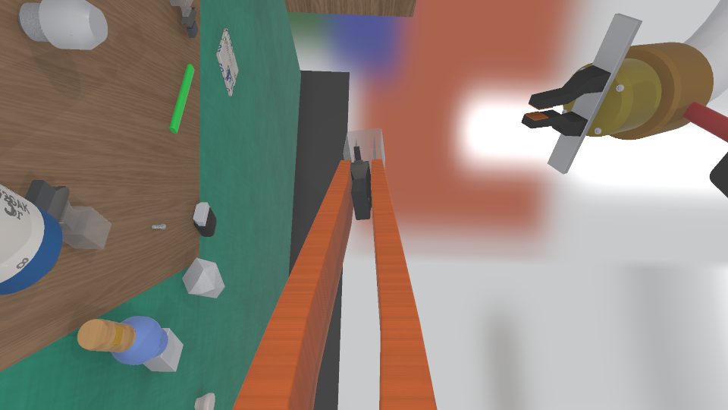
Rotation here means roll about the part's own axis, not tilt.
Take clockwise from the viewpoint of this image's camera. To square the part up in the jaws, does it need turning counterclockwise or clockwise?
Clockwise

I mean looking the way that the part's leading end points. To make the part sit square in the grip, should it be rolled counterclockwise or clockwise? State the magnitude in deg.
5 degrees clockwise
